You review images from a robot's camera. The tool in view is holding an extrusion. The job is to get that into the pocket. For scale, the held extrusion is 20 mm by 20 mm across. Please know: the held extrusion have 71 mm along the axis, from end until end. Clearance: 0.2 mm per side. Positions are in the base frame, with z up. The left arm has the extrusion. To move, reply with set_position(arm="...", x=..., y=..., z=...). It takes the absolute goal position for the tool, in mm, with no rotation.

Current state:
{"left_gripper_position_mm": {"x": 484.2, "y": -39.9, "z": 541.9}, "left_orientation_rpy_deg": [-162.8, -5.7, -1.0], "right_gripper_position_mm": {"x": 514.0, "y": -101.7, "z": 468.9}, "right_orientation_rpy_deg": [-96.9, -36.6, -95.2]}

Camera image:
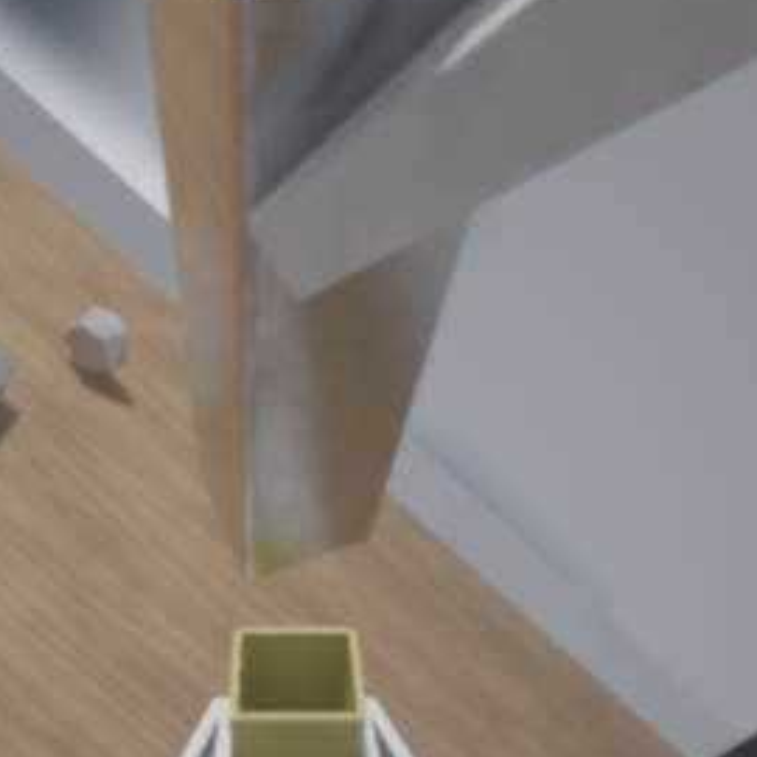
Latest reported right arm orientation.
[-96.9, -36.6, -95.2]
